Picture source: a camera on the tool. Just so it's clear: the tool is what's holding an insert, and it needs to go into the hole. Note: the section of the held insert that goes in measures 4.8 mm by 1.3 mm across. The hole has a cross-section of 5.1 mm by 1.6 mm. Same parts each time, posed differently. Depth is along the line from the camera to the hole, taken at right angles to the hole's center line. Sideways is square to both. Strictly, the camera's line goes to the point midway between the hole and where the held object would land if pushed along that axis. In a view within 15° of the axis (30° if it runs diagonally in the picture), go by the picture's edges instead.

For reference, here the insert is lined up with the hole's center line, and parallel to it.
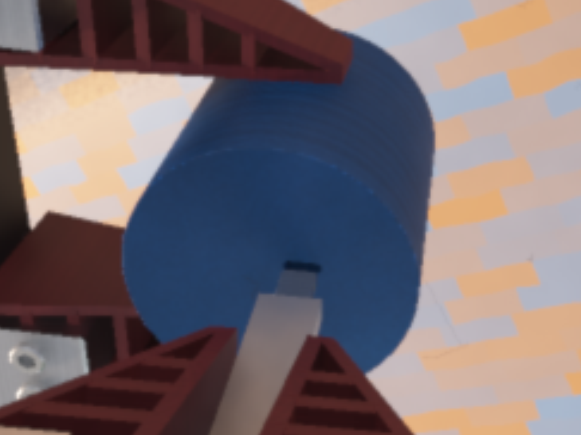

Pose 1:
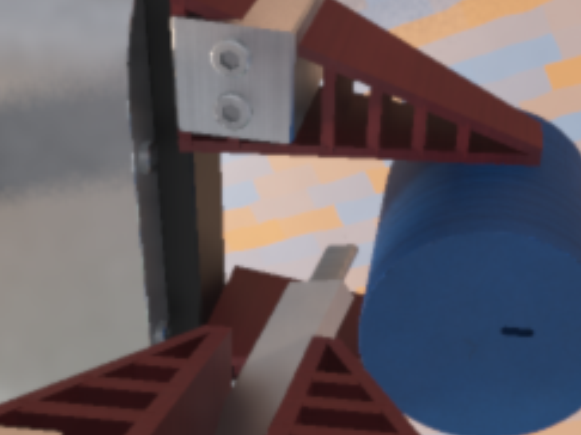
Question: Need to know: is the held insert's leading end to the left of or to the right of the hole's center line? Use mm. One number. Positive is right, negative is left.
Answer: -24.6
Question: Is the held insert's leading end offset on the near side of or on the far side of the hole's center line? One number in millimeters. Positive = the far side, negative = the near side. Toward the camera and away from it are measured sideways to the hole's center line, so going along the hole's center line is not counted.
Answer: -20.2
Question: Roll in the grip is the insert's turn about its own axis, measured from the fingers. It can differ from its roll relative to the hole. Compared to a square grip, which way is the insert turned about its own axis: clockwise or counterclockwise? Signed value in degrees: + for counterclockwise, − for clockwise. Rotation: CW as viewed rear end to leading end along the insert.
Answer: 27
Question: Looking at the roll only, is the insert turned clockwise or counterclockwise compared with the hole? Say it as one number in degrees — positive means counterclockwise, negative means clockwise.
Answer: 25
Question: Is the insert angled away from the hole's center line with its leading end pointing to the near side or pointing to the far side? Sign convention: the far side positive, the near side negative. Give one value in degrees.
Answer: -17
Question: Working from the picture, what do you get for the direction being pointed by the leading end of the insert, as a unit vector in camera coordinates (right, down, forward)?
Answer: [0.27, -0.73, 0.63]
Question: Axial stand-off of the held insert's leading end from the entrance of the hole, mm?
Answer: 12.5 mm

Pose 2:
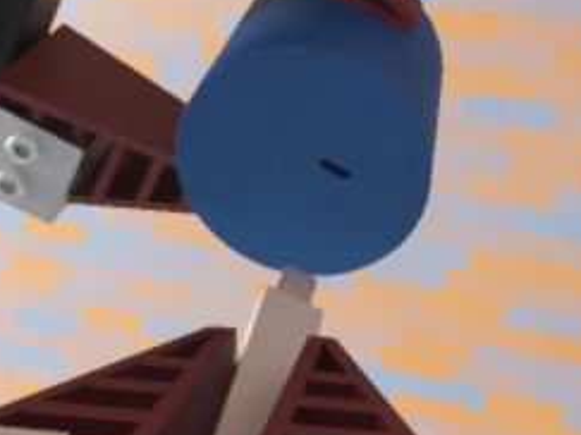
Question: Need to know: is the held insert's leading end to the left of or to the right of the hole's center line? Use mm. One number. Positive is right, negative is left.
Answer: -0.6
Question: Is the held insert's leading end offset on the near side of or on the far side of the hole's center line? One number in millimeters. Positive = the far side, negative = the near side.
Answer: 0.9
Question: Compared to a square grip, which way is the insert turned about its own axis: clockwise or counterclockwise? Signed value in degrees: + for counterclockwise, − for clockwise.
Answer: -24
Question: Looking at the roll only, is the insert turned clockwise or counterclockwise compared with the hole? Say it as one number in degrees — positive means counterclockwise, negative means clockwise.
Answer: 1
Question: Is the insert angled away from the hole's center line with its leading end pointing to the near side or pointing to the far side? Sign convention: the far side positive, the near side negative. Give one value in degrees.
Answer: 0
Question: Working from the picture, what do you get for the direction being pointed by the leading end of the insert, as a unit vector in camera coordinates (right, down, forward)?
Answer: [0.01, -0.55, 0.83]
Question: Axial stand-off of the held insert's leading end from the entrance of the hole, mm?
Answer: 28.4 mm

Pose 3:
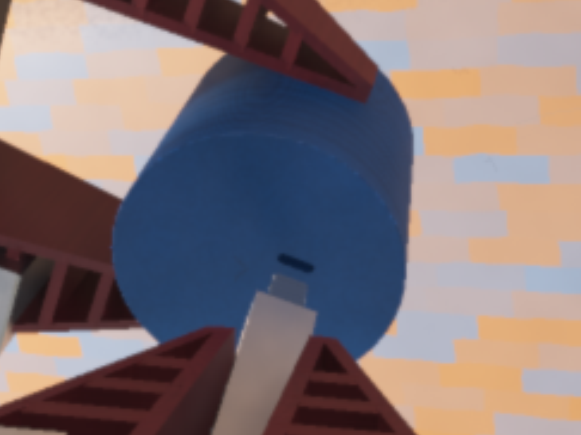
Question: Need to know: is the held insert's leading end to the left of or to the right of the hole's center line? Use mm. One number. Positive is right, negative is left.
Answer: 0.0
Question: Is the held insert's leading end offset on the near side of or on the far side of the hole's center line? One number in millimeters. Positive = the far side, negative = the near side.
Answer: 0.0
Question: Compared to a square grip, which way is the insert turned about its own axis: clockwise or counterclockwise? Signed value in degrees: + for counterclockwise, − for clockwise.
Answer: -19
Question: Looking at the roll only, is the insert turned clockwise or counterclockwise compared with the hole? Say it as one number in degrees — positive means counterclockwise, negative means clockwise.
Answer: 0
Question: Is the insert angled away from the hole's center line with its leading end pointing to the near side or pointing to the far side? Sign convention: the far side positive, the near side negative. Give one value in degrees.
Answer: 0
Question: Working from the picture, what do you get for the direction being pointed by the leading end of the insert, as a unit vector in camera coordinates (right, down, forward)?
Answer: [-0.04, -0.50, 0.86]
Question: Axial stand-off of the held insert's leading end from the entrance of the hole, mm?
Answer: 5.0 mm

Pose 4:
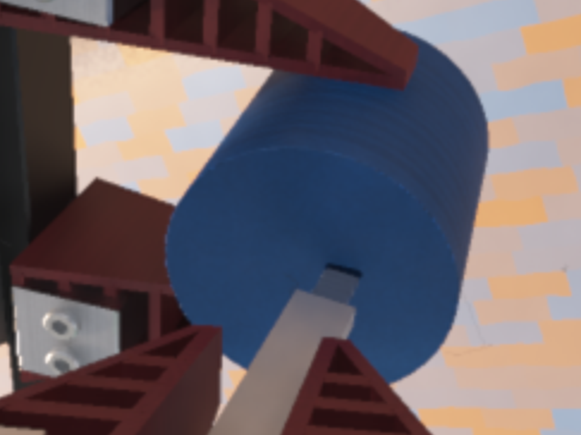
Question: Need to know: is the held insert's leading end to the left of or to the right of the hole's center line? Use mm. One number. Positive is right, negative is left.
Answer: 0.1
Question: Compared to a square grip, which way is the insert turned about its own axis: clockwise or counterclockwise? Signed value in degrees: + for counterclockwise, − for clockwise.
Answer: -7
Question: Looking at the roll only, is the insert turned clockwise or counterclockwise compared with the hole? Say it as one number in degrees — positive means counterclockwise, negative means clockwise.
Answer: -3
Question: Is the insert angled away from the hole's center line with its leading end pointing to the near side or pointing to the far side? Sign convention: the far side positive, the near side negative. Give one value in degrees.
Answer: -2
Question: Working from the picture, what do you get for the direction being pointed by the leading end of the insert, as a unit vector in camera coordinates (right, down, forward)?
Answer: [0.19, -0.55, 0.81]
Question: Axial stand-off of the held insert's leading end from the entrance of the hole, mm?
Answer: 1.2 mm

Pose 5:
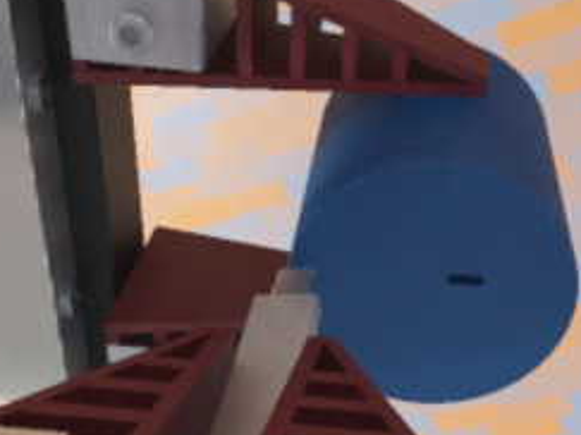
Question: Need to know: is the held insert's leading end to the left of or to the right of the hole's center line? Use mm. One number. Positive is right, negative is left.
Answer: -22.0
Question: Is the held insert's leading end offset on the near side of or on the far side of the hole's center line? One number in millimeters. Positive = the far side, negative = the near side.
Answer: 0.0
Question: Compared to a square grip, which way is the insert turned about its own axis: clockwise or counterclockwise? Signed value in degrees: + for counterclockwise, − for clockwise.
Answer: 9
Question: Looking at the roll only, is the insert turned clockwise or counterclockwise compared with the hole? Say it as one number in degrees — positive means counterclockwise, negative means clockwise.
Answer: 9
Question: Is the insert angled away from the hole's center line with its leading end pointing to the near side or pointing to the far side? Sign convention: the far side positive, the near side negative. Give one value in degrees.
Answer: -1
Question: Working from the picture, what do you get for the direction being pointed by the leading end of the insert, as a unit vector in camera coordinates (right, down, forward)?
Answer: [0.00, -0.57, 0.82]
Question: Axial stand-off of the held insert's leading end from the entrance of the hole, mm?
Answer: 1.4 mm

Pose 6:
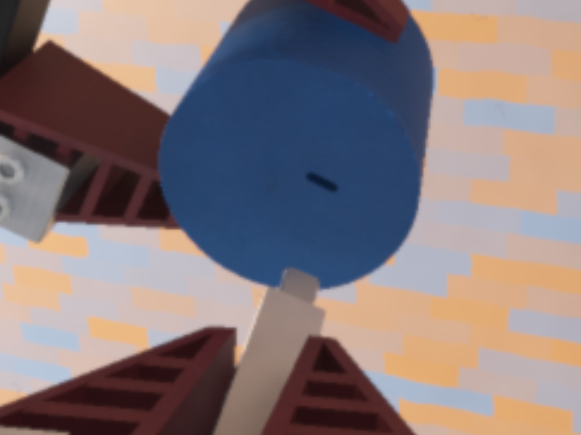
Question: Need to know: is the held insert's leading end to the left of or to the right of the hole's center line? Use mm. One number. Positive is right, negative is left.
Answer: 1.2
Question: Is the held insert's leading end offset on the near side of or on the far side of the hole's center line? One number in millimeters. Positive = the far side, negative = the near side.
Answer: 0.2
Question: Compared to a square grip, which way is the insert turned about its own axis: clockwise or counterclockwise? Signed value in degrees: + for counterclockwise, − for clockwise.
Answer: -21
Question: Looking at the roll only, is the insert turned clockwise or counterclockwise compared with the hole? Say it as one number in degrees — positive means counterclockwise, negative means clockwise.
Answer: 3
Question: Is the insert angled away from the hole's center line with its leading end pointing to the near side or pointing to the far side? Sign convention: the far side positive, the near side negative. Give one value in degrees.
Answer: 0
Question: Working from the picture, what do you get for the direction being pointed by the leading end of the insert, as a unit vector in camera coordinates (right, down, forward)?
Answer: [0.02, -0.55, 0.84]
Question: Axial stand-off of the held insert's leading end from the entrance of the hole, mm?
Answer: 24.8 mm

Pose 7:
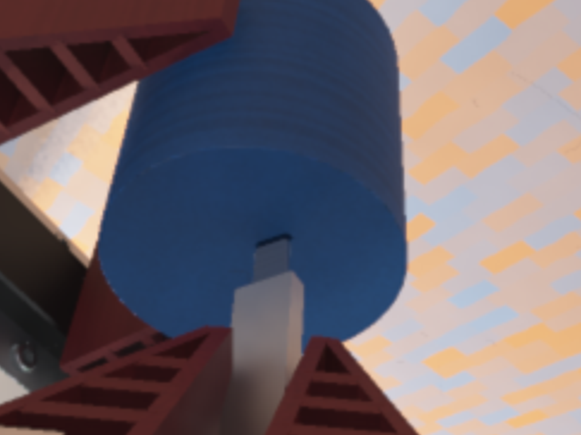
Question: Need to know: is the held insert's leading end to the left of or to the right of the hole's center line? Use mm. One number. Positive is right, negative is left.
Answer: 0.0
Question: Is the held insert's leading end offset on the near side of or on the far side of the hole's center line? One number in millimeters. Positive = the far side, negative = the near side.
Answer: 0.0
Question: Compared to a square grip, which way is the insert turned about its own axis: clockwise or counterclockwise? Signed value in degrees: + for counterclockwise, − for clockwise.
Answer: 26
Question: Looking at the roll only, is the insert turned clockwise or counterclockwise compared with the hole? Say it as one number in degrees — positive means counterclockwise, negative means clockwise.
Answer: 0
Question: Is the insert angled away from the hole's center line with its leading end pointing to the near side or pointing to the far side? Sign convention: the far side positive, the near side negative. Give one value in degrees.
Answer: 0
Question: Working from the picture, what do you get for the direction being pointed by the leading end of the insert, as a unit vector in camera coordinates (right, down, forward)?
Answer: [-0.09, -0.73, 0.68]
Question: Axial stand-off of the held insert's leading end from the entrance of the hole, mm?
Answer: 1.0 mm
